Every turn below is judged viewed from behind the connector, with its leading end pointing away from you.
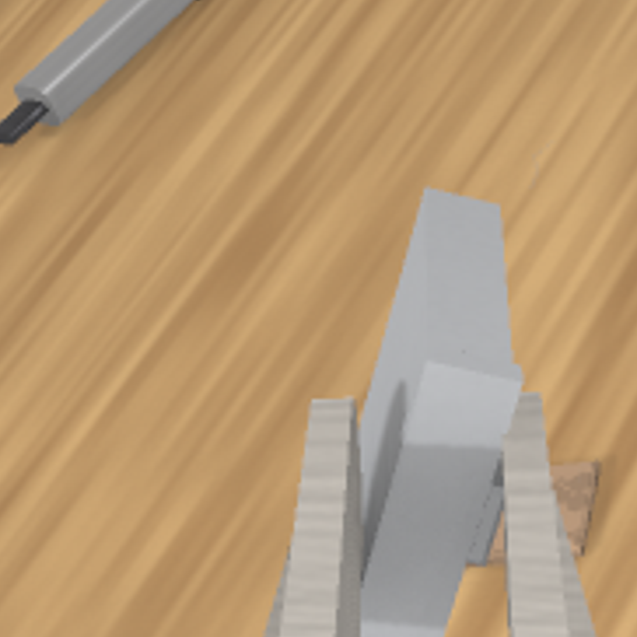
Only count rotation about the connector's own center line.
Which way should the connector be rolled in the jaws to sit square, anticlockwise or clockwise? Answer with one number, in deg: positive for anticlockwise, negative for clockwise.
16.7
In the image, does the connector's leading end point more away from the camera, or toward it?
Away
